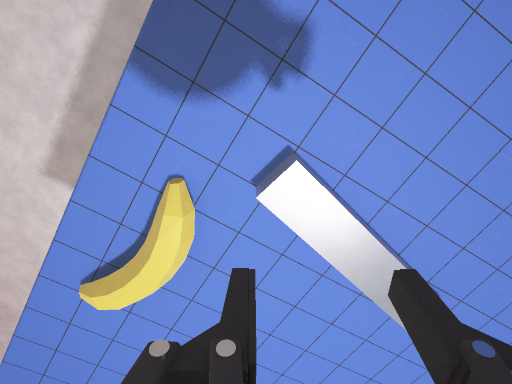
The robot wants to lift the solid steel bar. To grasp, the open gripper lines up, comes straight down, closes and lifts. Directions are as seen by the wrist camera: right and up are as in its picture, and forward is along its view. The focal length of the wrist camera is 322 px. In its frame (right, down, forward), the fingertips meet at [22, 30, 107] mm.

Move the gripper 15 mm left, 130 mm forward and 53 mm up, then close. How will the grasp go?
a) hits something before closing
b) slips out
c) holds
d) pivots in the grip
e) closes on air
a

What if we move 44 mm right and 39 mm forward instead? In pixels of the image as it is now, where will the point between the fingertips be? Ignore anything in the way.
[401, 257]

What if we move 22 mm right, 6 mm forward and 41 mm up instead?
[382, 159]

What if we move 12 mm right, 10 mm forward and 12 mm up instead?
[351, 239]

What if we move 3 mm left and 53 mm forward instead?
[294, 251]

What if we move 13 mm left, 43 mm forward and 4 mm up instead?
[275, 248]

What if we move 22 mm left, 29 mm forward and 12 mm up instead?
[256, 235]

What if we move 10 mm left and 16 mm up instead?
[293, 234]

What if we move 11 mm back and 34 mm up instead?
[330, 178]
